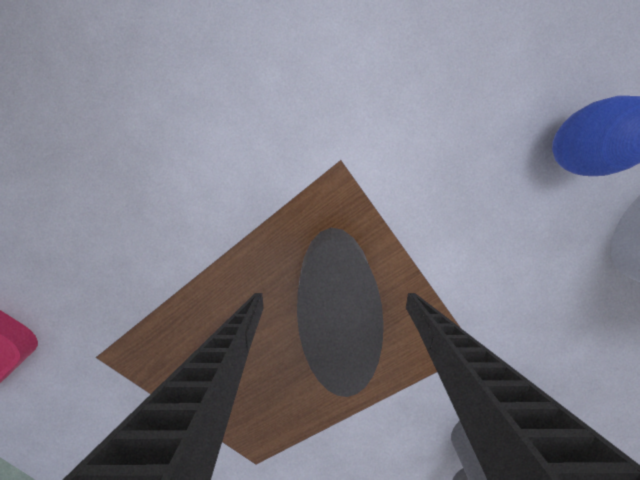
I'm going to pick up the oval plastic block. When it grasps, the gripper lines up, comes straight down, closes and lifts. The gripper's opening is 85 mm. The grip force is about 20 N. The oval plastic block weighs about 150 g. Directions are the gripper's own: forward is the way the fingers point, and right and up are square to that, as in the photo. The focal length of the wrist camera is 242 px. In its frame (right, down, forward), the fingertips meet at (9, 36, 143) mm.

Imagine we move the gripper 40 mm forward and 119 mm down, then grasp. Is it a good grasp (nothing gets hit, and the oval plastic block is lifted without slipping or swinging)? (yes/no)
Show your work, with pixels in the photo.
Open fingertips: (283, 383) and (375, 382)
Their height above the table: 7 mm
Way in: clear.
The fingers overlap it by 16 mm from their tips.
They only catch its edge, so the first finger pushes it aside.
Answer: no

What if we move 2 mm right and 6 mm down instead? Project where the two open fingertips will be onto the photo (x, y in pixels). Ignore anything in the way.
(267, 308) and (409, 308)

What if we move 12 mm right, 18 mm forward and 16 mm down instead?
(287, 304) and (411, 304)

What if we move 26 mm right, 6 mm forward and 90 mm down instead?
(309, 396) and (422, 396)
